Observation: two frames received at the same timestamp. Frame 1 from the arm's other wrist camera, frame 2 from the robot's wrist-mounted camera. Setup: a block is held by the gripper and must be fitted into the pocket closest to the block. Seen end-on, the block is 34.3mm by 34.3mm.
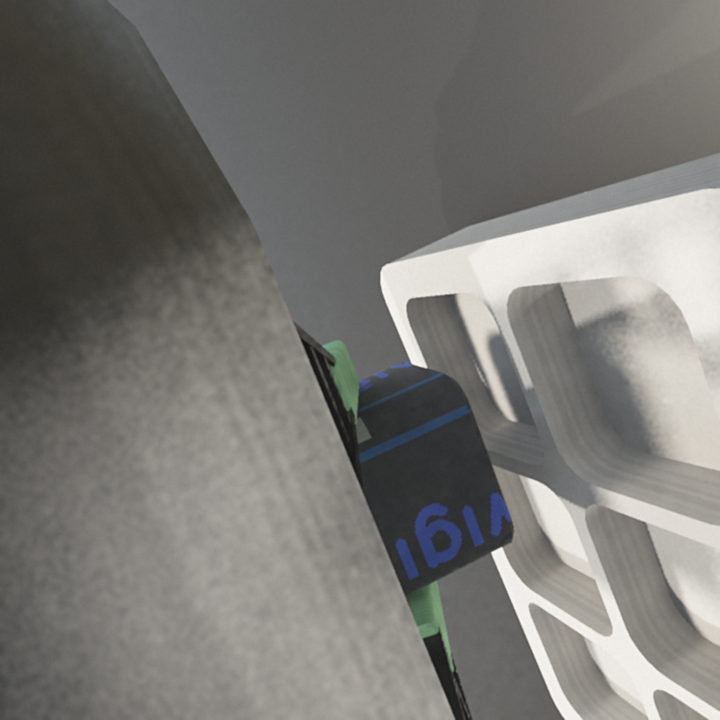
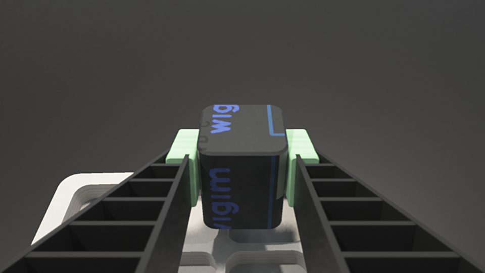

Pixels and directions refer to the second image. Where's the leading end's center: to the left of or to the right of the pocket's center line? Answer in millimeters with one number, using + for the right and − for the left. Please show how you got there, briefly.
Leading end at (242, 201), pocket at (265, 209)
Gap along the axis ≈ 8.7 mm
Pushed straight in, it lands at (243, 212)
Its miss has a component of 22.1 px to the left
Scale that way ≈ 2.1 px/mm
Offset = 22.1 / 2.1 = 10.5 mm
Answer: -10.5
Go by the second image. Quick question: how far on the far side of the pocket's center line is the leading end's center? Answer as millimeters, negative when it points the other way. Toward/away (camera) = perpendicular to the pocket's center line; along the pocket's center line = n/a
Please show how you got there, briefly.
The second image: leading end at (242, 201), pocket at (265, 209)
The first image: leading end at (456, 443), pocket at (468, 376)
Let g be the gap along the axis, d the offset away from the second image's camera, and s the offset to the right in the second image
s ≈ -10.5 mm
In the second image it looks 3.6 mm out along the axis: 0.59 g + 0.81 d + 0.04 s = 3.6
In the first image it looks 8.6 mm out along the axis: 0.91 g + 0.4 d - 0.12 s = 8.6
Solving: g = 8.7 mm, d = -1.3 mm
Answer: -1.3
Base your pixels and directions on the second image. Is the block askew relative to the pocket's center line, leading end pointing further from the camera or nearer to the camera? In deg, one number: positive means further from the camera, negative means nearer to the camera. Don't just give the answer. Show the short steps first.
If it were straight, the block would be seen about 37° from end-on
It's seen about 44° from end-on
Its back end leans 44 - 37 = 7° further from the camera, so its leading end points nearer to the camera
Answer: -7
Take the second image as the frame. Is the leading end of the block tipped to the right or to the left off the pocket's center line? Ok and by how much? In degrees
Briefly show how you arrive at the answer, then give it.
Leading end at (242, 201)
30 mm back along its center line: (242, 149)
If it were straight, that would be at (239, 155)
The difference has a component of 3.2 px to the right
At about 2.45 px/mm, that's 3.2 / 2.45 = 1.3 mm
Its back end leans asin(1.3 / 30) = 2° that way, so its leading end points to the left
Answer: Left, 2 degrees
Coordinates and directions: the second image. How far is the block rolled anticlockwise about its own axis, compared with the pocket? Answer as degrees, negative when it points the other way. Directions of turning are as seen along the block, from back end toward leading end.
1
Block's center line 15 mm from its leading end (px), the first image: (388, 475)
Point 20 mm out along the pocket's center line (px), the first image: (384, 422)
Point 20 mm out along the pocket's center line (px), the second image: (265, 182)
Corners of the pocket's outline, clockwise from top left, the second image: (229, 181), (299, 179), (307, 242), (226, 243)
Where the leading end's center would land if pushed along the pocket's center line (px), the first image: (490, 423)
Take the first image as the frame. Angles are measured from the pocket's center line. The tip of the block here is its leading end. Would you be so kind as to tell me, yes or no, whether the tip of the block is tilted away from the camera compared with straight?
No
